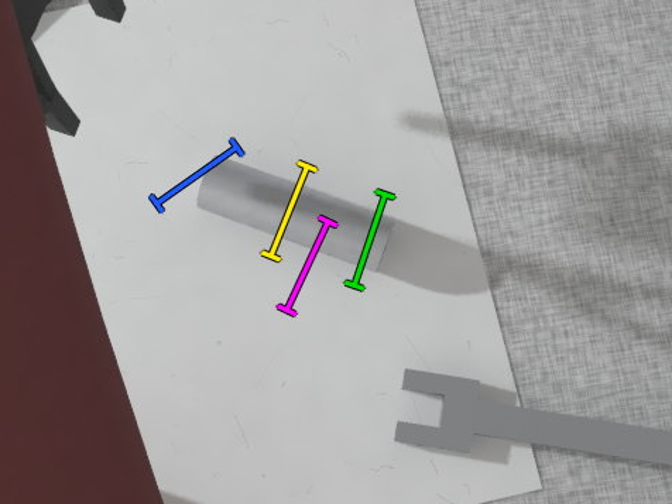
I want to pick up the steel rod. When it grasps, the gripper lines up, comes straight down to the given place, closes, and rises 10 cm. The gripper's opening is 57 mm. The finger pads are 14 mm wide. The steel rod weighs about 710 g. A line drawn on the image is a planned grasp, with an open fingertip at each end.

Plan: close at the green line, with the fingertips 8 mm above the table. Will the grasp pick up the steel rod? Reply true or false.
false
